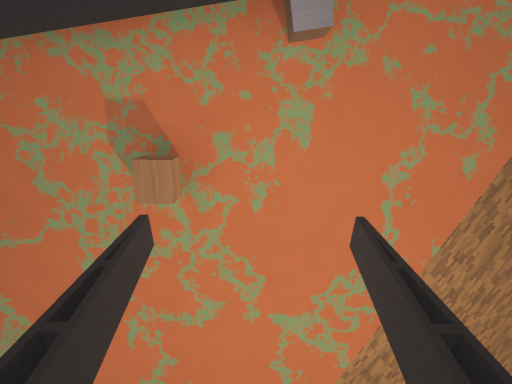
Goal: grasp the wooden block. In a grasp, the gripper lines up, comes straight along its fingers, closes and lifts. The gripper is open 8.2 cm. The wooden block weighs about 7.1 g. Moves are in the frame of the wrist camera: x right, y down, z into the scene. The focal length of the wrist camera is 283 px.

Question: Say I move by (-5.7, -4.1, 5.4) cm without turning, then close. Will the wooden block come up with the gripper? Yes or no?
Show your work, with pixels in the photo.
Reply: Open fingertips: (89, 148) and (226, 150)
Their height above the table: 1.1 cm
Way in: clear.
The fingers overlap it by 1.2 cm from their tips.
Width at the pads: 2.2 cm
Once gripped, the pads press on it head-on.
Weight: about 7.1 g
Center of mass: (158, 178)
The pads can hold that.
Answer: Yes

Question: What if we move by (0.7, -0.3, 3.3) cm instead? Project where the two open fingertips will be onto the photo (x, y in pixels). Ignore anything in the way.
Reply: (187, 215) and (344, 216)

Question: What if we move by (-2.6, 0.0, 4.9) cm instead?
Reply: (138, 218) and (279, 219)

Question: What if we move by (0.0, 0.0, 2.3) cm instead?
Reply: (168, 223) and (336, 225)

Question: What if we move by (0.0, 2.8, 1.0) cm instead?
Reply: (159, 290) and (345, 291)
